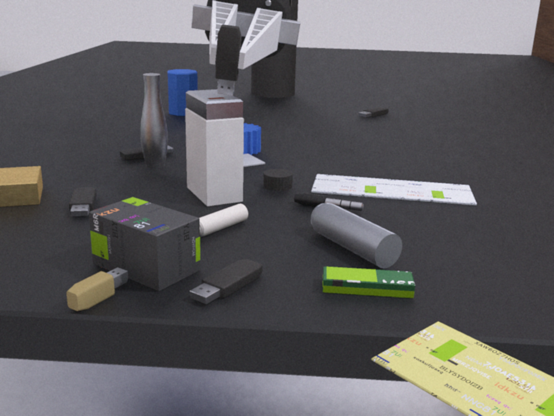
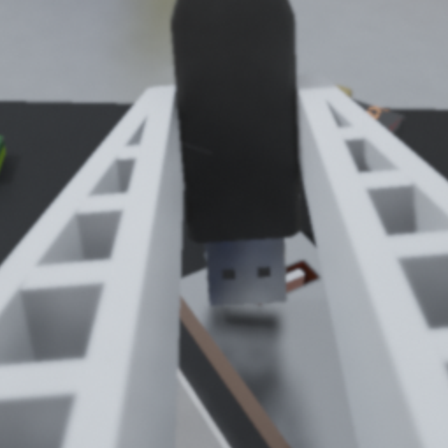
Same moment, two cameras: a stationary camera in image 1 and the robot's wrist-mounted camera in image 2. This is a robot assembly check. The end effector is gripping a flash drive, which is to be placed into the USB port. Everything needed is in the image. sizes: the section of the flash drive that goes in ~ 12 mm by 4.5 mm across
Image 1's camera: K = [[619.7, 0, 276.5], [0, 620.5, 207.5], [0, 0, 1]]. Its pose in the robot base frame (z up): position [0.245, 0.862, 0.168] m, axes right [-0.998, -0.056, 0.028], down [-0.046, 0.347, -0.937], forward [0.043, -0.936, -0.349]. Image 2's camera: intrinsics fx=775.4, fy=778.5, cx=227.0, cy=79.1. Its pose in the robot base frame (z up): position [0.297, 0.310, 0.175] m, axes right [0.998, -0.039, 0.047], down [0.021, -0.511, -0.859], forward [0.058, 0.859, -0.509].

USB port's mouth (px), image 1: [216, 98]
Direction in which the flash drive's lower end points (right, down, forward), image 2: [0.05, 0.94, 0.33]
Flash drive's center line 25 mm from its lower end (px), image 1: [227, 61]
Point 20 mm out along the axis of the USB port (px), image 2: [292, 185]
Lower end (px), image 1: [225, 93]
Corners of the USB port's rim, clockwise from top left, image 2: [242, 285], [303, 260], [320, 278], [258, 305]
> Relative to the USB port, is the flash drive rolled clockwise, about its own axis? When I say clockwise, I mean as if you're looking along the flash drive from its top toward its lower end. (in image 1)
Yes
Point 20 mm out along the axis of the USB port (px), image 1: [216, 71]
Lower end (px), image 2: [247, 296]
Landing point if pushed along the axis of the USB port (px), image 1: [225, 97]
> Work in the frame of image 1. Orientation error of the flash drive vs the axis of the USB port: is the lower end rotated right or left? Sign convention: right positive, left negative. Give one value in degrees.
-4
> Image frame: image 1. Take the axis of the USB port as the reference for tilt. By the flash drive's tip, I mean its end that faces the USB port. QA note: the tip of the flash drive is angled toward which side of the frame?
Left
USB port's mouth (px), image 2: [281, 281]
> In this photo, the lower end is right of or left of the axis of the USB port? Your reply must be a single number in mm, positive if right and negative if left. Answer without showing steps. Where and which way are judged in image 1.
7
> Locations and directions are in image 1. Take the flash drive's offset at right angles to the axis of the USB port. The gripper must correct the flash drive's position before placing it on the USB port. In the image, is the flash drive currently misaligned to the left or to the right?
To the right
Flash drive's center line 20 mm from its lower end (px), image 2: [241, 180]
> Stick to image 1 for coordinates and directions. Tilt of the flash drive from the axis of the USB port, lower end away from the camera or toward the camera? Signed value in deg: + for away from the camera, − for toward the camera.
12
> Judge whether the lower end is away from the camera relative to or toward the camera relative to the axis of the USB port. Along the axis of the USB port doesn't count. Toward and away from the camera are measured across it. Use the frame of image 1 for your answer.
Away
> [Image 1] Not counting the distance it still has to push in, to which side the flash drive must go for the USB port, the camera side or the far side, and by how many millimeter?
To the camera side, 5 mm.
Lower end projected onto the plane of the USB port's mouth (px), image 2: [246, 309]
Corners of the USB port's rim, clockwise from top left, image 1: [207, 98], [222, 97], [225, 98], [209, 99]
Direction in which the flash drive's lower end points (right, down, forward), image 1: [-0.11, 0.84, 0.53]
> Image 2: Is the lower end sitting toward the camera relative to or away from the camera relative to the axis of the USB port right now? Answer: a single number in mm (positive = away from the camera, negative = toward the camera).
-7
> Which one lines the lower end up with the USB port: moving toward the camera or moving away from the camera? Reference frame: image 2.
Away
